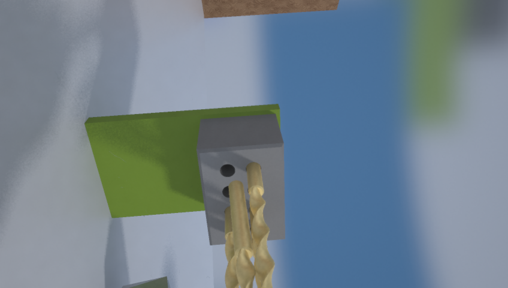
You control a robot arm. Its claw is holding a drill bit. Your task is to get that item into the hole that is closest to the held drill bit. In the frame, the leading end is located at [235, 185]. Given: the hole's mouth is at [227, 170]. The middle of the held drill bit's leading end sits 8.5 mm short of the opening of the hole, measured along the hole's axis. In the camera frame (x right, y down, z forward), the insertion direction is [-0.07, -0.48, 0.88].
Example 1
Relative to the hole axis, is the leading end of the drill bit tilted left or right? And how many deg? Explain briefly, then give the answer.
Leading end at [235, 185]
30 mm back along its center line: [242, 243]
If it were straight, that would be at [238, 244]
The difference has a component of 4.5 px right
At about 3.42 px/mm, that's 4.5 / 3.42 = 1.3 mm
Its rear end leans asin(1.3 / 30) = 2° that way, so its leading end points left
Answer: Left, 2°
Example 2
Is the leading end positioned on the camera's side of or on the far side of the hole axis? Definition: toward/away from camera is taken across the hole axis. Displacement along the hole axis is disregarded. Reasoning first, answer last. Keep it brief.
Leading end at [235, 185], hole at [227, 170]
Gap along the axis ≈ 8.5 mm
Pushed straight in, it lands at [235, 172]
Its miss has a component of 2.5 px away from the camera
Scale that way ≈ 2.23 px/mm
Offset = 2.5 / 2.23 = 1.1 mm
Answer: Far side
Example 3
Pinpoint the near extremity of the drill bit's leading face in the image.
[235, 180]
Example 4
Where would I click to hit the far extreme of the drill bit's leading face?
[236, 190]
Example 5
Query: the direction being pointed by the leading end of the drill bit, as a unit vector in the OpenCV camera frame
[-0.11, -0.47, 0.87]
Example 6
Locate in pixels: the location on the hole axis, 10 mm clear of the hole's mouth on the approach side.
[227, 185]
